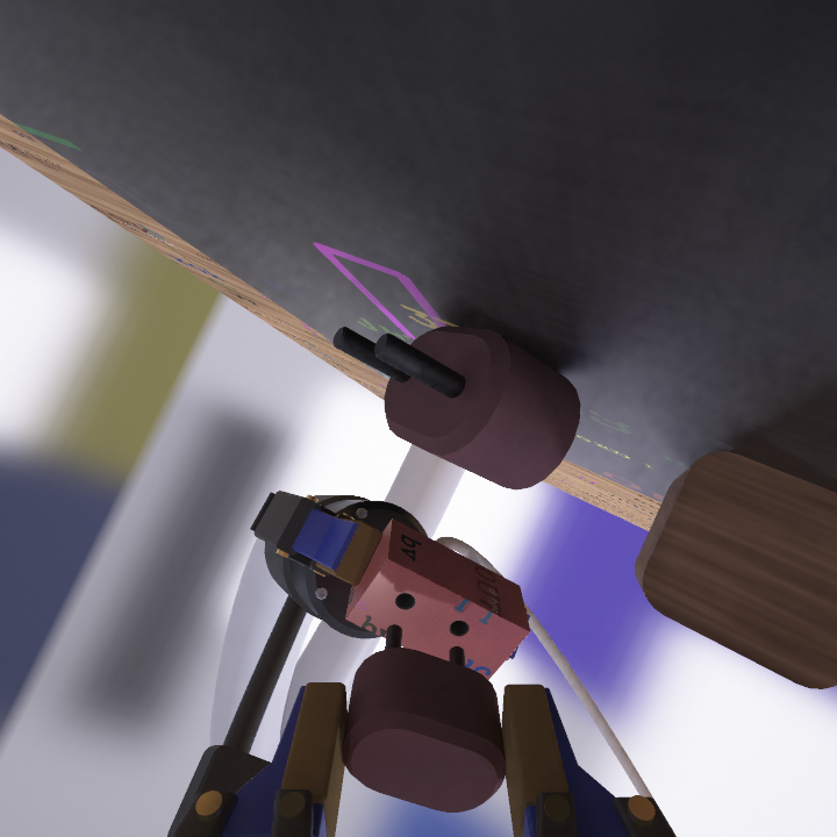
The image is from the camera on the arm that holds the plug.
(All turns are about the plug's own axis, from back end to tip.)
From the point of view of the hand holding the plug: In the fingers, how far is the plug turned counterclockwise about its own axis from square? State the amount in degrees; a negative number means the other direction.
-22.7
